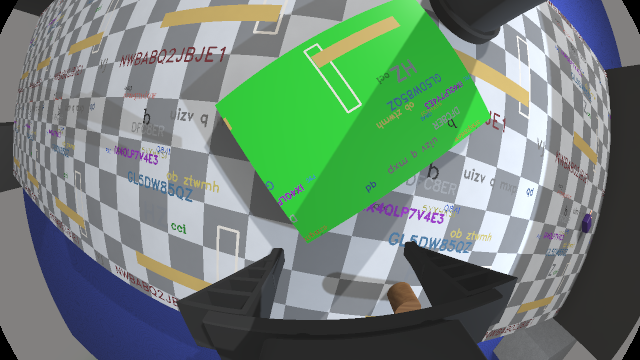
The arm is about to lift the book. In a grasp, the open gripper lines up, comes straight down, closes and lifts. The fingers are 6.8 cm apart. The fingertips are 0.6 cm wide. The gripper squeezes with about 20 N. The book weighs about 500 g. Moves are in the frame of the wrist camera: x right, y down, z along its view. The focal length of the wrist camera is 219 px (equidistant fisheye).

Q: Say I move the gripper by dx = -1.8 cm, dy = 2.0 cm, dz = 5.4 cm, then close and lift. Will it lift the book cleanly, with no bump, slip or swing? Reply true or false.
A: false

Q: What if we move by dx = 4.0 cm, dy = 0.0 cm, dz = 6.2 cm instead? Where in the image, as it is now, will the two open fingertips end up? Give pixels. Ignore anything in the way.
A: (344, 230) and (419, 224)

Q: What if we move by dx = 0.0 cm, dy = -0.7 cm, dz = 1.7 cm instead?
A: (288, 235) and (395, 230)

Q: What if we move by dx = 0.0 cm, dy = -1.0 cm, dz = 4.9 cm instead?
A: (294, 220) and (381, 217)

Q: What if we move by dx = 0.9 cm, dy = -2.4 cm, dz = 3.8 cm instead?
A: (304, 205) and (397, 201)
